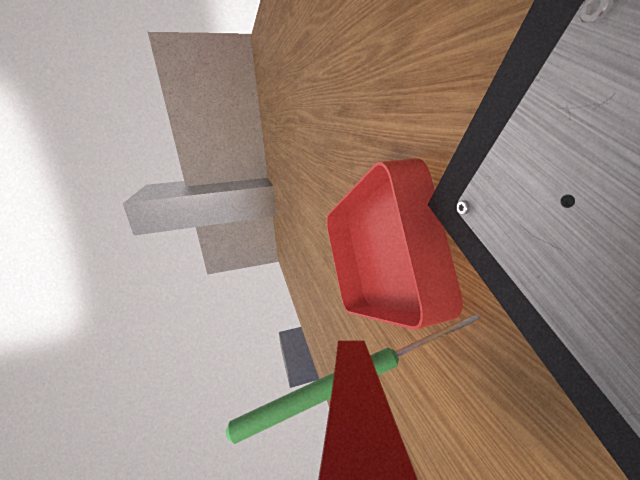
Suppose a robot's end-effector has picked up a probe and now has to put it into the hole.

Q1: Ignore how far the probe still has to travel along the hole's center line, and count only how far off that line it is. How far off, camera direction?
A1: 16.7 mm too far from the camera.

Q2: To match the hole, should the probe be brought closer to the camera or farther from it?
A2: Closer

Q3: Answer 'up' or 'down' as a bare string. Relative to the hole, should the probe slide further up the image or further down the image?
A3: up

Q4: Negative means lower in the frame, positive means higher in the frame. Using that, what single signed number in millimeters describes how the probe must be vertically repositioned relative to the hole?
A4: +29.6 mm

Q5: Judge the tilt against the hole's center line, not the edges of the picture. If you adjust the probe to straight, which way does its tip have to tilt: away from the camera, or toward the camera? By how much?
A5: Away from the camera, 9.9 degrees

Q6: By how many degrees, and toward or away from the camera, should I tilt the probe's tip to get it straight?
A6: 9.9 degrees, away from the camera.

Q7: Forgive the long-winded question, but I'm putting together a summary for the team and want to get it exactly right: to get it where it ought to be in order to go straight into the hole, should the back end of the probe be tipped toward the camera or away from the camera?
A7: Toward

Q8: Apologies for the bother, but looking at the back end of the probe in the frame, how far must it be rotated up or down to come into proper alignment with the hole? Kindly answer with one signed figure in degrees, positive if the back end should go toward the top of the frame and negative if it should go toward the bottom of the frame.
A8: +10.7°

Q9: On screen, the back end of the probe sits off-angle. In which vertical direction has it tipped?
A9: Down

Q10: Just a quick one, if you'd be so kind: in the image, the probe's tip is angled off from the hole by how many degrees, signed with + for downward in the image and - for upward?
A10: -10.7°
